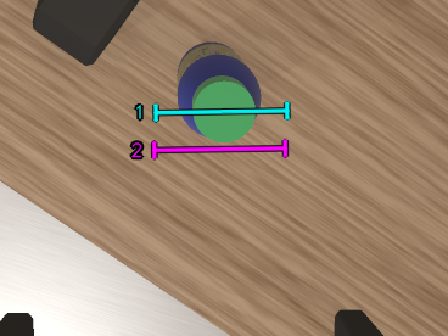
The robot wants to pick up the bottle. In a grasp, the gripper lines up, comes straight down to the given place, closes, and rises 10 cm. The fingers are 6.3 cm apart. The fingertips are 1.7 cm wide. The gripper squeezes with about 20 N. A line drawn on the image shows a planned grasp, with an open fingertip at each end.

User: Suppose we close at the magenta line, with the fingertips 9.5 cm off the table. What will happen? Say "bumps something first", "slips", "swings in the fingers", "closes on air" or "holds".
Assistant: slips
